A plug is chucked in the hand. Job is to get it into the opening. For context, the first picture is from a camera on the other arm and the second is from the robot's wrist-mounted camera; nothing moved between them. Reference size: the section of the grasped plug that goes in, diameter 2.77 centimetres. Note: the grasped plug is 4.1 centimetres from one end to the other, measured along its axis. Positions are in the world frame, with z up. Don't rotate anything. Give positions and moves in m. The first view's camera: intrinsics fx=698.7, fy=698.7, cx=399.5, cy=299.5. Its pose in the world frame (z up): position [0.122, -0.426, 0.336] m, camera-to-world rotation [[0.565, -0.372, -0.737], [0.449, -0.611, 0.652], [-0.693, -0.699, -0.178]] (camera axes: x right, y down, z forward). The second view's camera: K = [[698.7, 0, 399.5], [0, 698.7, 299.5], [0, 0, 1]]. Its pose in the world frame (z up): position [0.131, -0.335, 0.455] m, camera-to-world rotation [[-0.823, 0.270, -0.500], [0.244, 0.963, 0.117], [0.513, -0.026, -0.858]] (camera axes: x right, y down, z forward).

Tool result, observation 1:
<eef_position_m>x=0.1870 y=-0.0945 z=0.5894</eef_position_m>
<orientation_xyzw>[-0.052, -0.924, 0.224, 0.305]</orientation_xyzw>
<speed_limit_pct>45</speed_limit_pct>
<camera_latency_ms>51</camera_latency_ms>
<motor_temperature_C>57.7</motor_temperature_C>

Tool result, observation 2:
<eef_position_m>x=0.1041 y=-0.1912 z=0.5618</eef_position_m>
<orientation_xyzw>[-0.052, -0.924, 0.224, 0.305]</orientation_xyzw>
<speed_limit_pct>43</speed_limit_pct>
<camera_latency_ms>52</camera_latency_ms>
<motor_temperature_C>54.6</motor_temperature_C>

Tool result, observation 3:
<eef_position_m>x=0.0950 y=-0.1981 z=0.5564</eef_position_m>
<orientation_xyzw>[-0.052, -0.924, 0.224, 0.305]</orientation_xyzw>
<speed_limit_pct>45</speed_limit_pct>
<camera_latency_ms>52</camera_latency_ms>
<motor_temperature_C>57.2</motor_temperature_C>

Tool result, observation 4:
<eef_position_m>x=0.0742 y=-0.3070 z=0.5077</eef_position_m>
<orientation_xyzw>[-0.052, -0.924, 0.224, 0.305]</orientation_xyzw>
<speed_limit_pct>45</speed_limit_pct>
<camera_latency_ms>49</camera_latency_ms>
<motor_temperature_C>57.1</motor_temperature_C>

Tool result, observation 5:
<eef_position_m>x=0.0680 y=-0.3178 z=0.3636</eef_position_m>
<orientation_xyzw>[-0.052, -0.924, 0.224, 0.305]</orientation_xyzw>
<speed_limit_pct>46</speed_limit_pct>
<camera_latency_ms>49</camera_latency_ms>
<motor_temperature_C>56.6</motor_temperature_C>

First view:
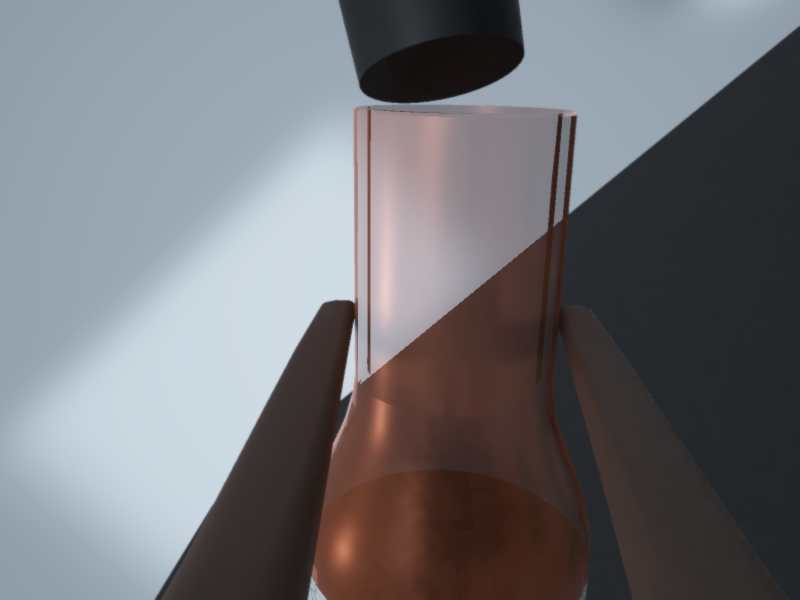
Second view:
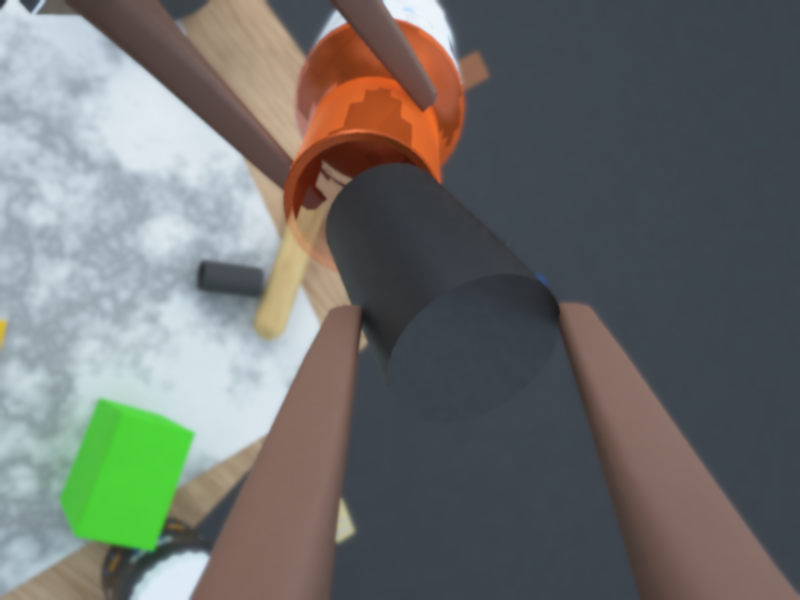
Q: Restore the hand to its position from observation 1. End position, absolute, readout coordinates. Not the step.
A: x=0.1870 y=-0.0945 z=0.5894
